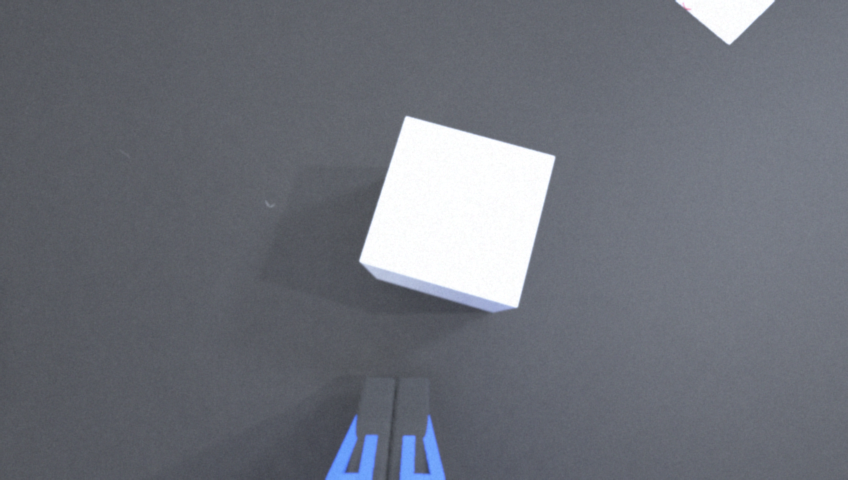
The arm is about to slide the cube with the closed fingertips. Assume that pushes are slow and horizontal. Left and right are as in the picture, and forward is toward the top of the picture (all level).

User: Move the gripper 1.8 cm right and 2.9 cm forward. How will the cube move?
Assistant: It slides, and turns counterclockwise by about 20° (seen from above).
